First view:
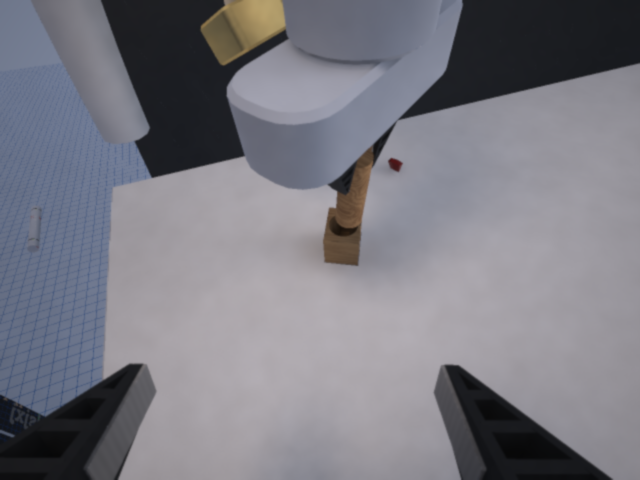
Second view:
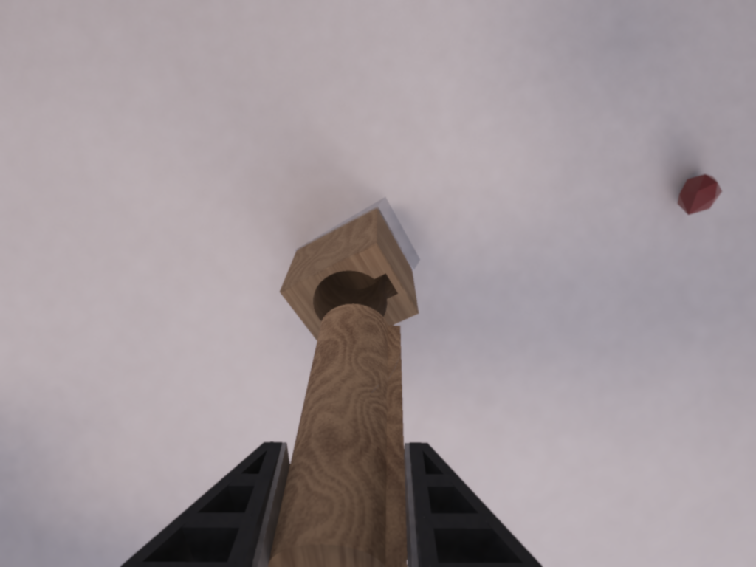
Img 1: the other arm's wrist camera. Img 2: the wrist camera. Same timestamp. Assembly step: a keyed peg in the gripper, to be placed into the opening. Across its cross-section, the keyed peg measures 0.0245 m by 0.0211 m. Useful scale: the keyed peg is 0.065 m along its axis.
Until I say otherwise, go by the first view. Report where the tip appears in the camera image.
(348, 217)

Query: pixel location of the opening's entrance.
(343, 224)

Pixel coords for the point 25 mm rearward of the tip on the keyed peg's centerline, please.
(351, 196)

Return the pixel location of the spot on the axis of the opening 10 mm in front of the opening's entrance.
(343, 216)

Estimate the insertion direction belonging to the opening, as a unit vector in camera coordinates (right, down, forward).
[0.05, 0.58, 0.81]

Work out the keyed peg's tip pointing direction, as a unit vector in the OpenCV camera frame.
[0.00, 0.52, 0.85]

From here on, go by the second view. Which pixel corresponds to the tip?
(354, 331)

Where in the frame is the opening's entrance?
(350, 303)

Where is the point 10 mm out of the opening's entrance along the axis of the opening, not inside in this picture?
(348, 320)

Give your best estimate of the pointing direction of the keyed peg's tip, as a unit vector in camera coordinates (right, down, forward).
[0.02, -0.56, 0.83]

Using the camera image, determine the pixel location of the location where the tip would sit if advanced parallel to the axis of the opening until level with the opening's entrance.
(356, 312)

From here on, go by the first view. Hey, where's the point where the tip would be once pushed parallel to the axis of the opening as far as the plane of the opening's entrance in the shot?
(348, 225)

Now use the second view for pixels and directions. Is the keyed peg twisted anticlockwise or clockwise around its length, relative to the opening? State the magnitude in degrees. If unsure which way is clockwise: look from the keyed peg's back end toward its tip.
29° clockwise

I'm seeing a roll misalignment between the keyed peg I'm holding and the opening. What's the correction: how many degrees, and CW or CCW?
29° CCW

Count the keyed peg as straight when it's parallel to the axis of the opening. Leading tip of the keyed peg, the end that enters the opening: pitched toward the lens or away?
Toward the lens

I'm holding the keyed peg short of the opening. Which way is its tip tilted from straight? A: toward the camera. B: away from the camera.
A

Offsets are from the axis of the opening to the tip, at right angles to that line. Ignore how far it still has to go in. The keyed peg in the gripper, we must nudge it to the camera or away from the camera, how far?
To the camera, 3 mm.
